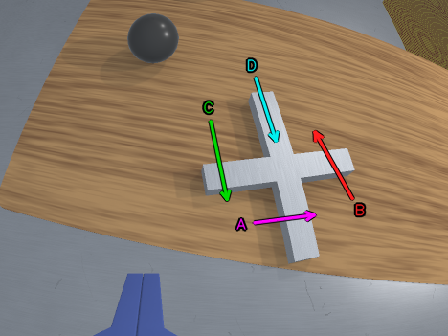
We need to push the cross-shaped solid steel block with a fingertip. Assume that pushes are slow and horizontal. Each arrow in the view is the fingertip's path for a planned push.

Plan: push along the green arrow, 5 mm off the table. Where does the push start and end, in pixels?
From (210, 121) to (227, 199)

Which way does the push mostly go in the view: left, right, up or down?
down

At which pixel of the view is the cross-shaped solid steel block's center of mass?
(282, 170)

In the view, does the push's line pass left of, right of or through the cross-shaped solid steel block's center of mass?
Left of it

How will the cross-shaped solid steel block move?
It slides, and turns counterclockwise by about 30° (seen from above).
